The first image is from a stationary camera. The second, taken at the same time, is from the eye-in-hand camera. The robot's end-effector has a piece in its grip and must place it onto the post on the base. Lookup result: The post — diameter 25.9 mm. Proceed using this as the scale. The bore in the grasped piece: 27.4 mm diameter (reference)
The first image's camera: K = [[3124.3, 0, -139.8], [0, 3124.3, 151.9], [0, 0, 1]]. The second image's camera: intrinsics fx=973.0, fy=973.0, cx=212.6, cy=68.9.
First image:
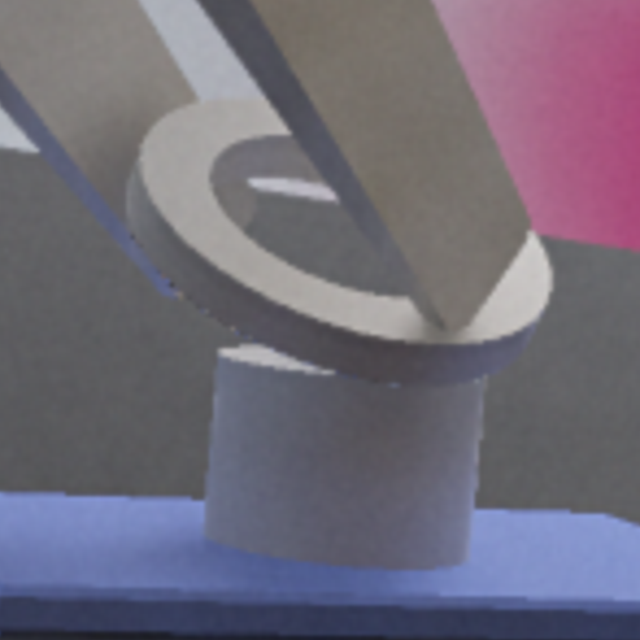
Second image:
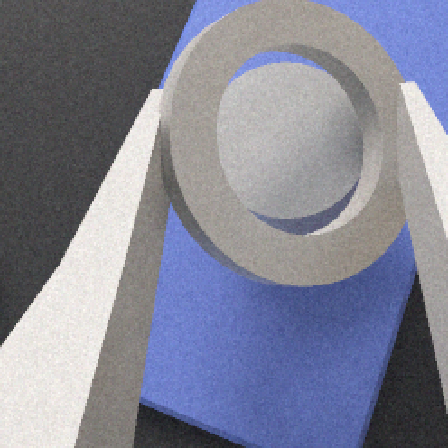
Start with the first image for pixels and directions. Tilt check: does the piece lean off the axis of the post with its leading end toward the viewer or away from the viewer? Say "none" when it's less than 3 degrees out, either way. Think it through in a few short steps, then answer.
If it were straight, the piece would be seen about 87° from end-on
It's seen about 61° from end-on
Its back end leans 87 - 61 = 26° toward the viewer, so its leading end points away from the viewer
Answer: Away
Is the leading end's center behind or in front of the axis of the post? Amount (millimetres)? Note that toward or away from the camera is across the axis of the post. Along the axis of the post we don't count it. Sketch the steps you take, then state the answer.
The first image: leading end at [328, 257], post at [350, 363]
The second image: leading end at [285, 142], post at [286, 138]
Let g be the gap along the axis, d the offset away from the first image's camera, and s the offset to the right in the first image
s ≈ -3.0 mm
In the first image it looks 10.0 mm out along the axis: 1.0 g + 0.09 d = 10.0
In the second image it looks -0.1 mm across the axis (right is positive): -0.71 d + 0.7 s = -0.1
Solving: g = 10.3 mm, d = -2.8 mm
Answer: 2.8 mm in front
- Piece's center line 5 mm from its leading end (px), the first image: [345, 215]
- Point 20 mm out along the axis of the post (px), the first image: [368, 160]
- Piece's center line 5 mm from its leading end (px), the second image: [302, 138]
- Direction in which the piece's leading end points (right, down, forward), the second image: [-0.43, 0.20, 0.88]
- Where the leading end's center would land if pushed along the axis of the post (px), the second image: [284, 163]
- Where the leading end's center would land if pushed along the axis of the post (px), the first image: [319, 363]
